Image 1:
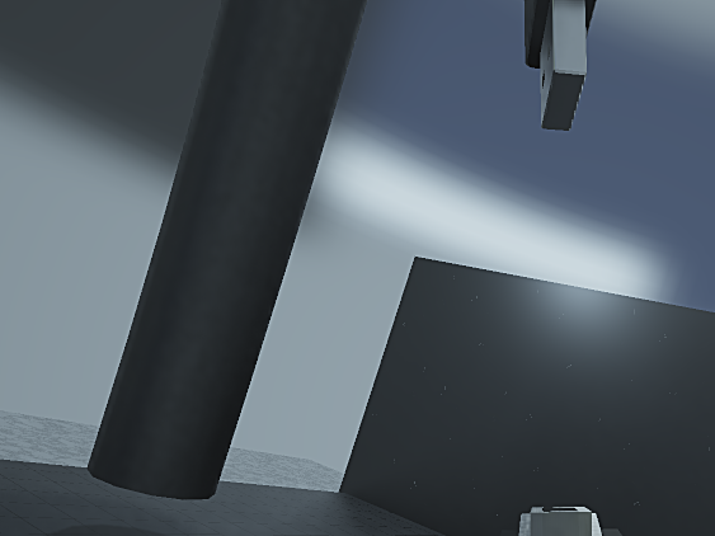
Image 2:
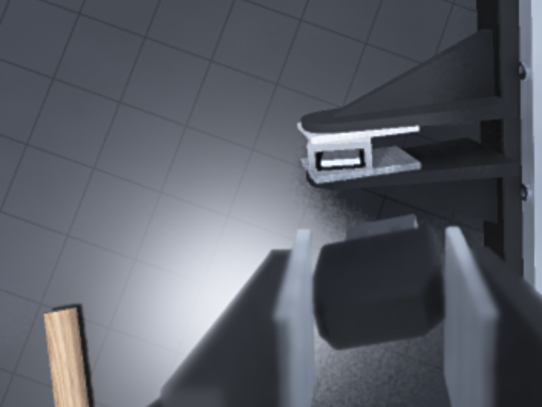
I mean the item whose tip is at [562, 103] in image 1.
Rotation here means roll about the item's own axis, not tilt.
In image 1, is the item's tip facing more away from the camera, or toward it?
Toward

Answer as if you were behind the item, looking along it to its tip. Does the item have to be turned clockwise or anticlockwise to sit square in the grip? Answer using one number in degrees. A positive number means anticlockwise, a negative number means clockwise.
-12

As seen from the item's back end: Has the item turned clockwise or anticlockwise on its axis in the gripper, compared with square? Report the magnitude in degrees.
12° anticlockwise

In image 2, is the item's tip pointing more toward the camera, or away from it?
Away
